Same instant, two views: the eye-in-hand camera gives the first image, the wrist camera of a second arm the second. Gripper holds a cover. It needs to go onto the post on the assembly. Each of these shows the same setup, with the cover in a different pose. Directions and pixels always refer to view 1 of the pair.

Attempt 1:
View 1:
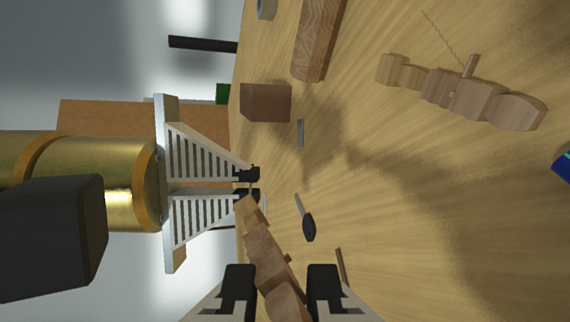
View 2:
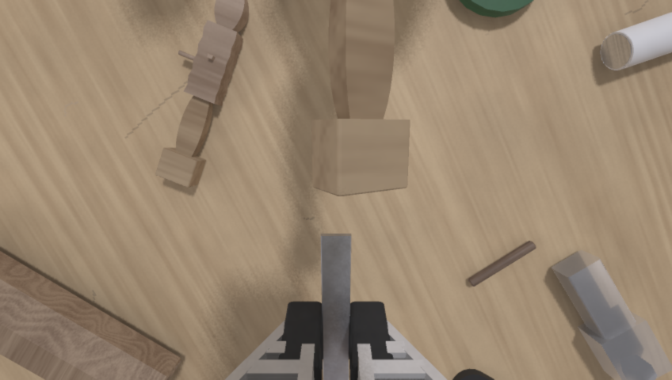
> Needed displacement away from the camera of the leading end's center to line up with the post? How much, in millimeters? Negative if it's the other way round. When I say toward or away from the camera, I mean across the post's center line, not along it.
-4.2

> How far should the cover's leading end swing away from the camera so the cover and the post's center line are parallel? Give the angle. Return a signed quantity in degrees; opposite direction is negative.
-1

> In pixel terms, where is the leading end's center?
[249, 211]

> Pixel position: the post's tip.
[249, 196]

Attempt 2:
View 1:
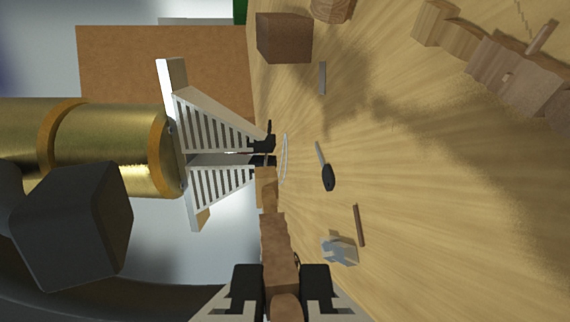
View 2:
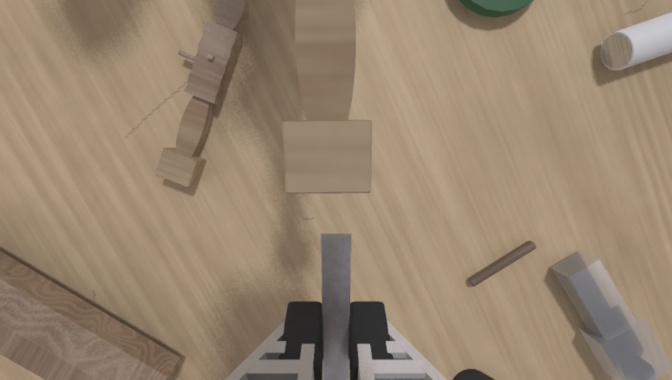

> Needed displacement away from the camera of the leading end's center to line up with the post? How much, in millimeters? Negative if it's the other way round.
1.4

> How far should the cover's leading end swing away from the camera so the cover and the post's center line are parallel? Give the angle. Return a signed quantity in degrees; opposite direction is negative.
-2

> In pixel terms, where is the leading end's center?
[265, 180]

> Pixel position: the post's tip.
[264, 173]

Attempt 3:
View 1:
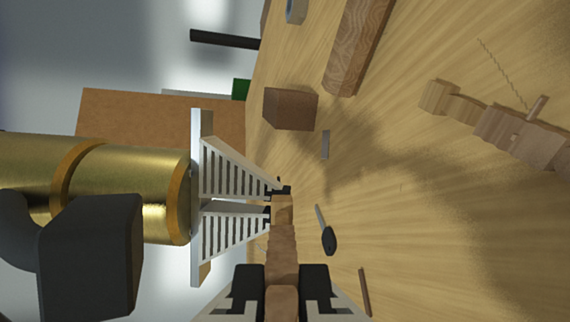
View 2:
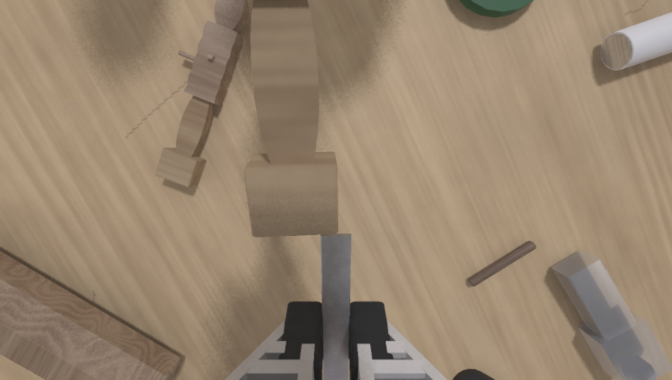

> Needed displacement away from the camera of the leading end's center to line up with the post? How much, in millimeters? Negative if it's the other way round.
7.1

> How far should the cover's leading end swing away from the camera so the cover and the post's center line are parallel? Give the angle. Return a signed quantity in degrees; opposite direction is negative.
-1

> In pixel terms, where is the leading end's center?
[281, 209]

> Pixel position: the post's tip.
[283, 221]

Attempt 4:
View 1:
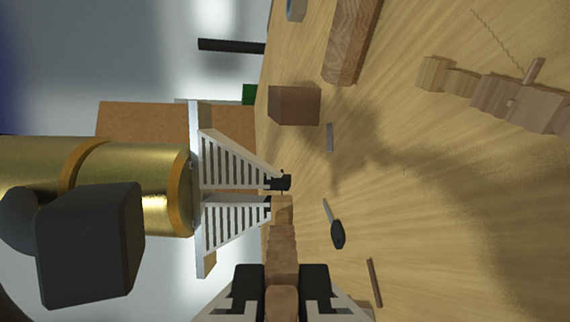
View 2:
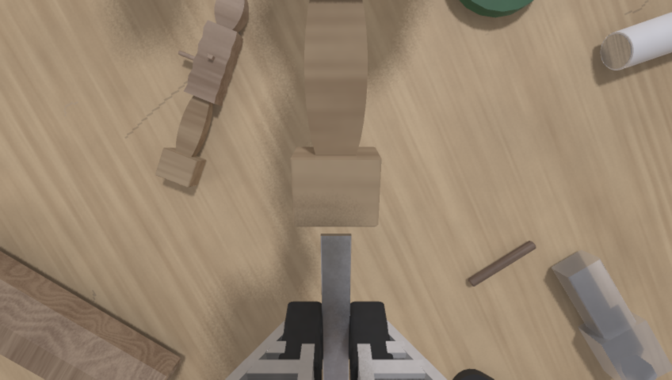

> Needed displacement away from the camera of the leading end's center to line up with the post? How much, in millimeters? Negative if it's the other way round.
0.0

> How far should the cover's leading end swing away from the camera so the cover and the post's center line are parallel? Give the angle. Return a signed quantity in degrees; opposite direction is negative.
0

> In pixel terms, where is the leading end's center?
[281, 209]

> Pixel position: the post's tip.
[281, 206]
